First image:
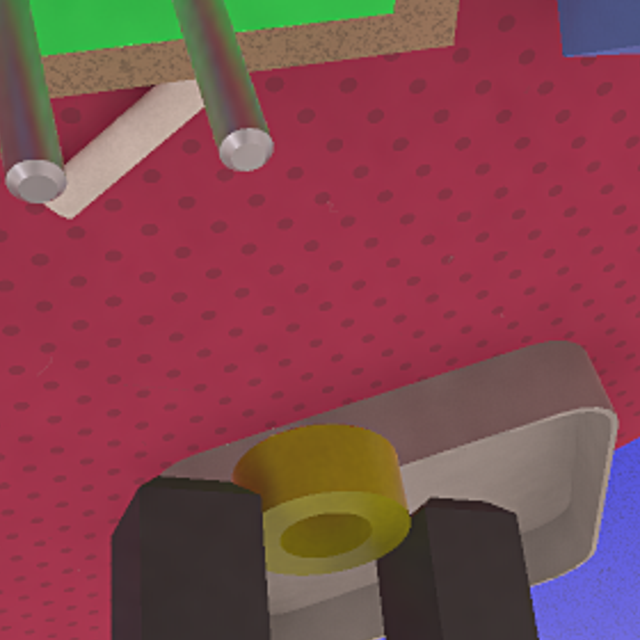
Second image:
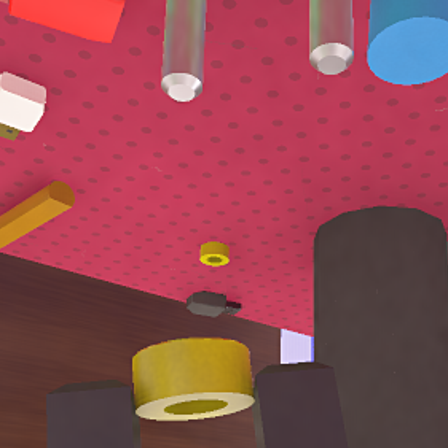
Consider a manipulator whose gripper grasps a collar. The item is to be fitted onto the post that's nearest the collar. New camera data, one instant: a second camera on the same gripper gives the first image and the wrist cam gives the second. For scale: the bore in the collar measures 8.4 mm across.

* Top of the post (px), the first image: [248, 157]
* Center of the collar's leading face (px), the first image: [315, 469]
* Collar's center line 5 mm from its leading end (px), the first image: [322, 515]
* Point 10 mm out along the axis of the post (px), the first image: [269, 221]
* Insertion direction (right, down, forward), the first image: [-0.31, -0.85, 0.43]
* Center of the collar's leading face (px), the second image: [191, 355]
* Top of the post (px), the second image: [181, 92]
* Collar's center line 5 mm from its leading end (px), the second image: [194, 391]
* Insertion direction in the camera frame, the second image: [0.01, -0.96, 0.27]
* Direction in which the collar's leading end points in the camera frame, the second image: [-0.12, -0.96, 0.26]
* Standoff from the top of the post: 41.5 mm
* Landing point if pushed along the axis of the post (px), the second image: [202, 91]
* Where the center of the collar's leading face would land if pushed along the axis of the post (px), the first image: [219, 158]
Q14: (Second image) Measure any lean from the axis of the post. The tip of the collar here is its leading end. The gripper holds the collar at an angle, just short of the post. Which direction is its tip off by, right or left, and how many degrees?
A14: Left, 8 degrees
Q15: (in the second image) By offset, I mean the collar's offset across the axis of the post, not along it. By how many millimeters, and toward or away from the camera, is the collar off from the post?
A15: 1.0 mm toward the camera.
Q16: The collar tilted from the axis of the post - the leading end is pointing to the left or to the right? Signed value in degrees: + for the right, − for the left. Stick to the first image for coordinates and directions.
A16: 7
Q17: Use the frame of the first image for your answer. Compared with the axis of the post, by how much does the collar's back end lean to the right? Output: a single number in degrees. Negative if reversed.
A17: -7
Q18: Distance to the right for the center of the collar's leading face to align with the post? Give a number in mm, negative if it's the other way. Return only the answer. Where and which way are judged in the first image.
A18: 3.2
